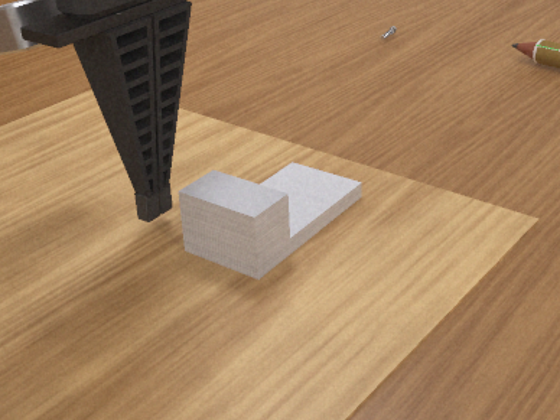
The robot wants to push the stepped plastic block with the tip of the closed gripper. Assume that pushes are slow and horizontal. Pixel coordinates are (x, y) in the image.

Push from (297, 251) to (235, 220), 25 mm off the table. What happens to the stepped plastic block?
It slides, and turns clockwise by about 15° (seen from above).
